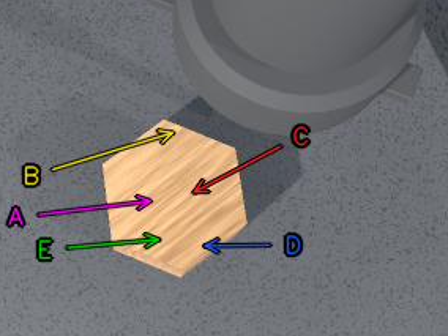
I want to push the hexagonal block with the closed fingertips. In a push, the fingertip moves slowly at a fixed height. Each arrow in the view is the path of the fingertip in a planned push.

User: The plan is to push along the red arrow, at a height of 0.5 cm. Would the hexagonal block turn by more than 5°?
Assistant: No

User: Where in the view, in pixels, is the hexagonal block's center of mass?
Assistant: [172, 200]

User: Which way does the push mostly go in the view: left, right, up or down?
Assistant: left

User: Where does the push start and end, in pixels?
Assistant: From [280, 146] to [194, 191]
